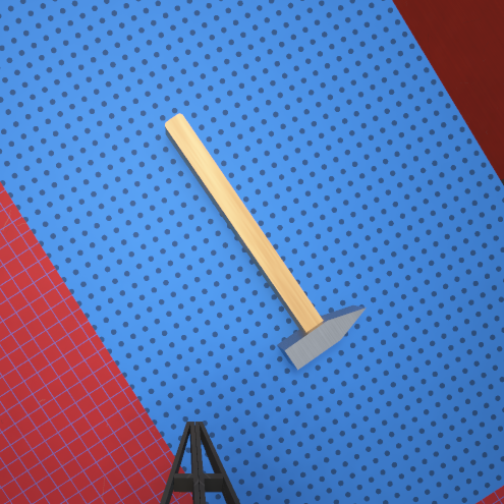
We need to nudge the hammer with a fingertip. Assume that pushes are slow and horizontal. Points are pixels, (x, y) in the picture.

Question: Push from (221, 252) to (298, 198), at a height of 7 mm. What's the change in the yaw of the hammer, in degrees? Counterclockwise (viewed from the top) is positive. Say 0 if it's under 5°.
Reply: -34
